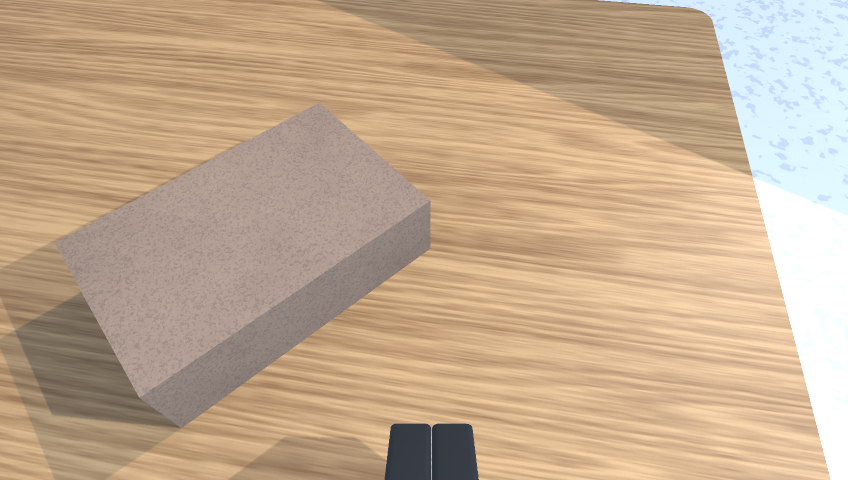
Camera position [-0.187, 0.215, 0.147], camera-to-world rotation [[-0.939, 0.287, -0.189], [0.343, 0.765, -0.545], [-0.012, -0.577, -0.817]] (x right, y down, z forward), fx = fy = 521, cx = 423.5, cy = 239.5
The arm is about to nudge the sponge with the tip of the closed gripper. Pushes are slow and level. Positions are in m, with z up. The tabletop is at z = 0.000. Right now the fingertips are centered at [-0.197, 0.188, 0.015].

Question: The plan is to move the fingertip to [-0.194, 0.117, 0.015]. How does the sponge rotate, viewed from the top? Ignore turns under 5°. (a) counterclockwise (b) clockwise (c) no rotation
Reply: a
